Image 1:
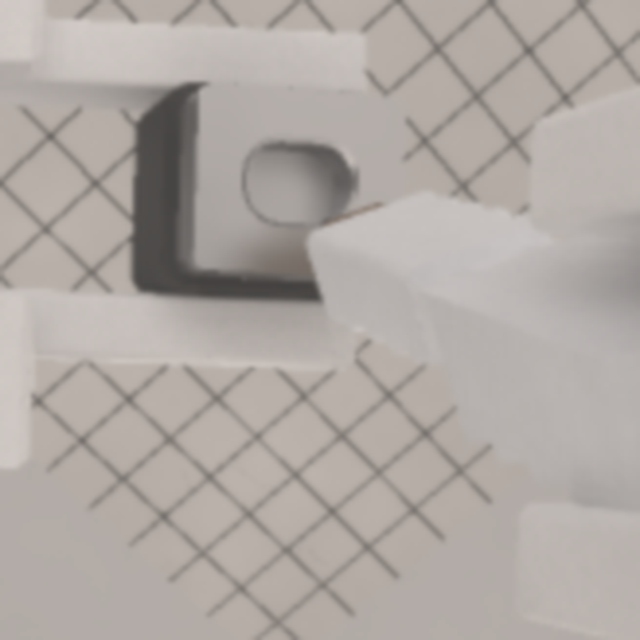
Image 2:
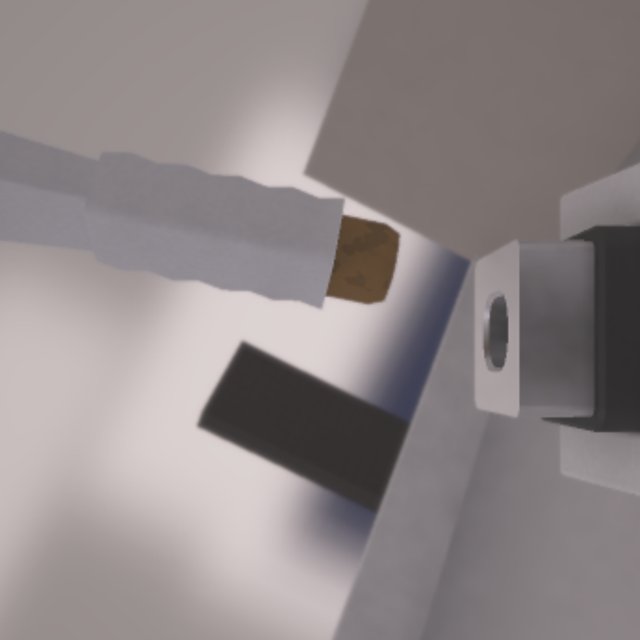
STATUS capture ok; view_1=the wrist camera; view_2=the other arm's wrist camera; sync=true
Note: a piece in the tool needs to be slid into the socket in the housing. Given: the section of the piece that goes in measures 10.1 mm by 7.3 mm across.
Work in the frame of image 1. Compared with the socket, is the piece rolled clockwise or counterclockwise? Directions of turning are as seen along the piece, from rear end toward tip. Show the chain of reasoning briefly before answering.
Across its tip, its midline runs from (350, 215) to (370, 280)
Matched to the socket, that would run from (363, 213) to (357, 282)
So it's rolled about 23° counterclockwise
Answer: counterclockwise

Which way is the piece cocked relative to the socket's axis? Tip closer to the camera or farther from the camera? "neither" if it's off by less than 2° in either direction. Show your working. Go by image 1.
Tip at (360, 248)
50 mm back along its center line: (598, 333)
If it were straight, that would be at (610, 180)
The difference has a component of 52.3 px closer to the camera
At about 15.04 px/mm, that's 52.3 / 15.04 = 3.5 mm
Its rear end leans asin(3.5 / 50) = 4° that way, so its tip points farther from the camera
Answer: farther

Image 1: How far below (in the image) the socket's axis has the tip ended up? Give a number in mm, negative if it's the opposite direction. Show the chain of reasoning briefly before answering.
Tip at (360, 248), socket at (301, 182)
Gap along the axis ≈ 10.8 mm
Pushed straight in, it lands at (324, 258)
Its miss has a component of 79.5 px down in the image
Scale that way ≈ 10.73 px/mm
Offset = 79.5 / 10.73 = 7.4 mm
Answer: +7.4
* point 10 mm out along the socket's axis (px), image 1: (332, 168)
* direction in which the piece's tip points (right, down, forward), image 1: [-0.20, -0.20, 0.96]
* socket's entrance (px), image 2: (494, 331)
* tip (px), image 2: (391, 268)
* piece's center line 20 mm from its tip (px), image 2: (207, 230)
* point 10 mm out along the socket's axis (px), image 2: (402, 331)
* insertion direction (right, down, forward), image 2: [0.99, 0.00, 0.11]
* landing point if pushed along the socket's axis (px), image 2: (489, 269)
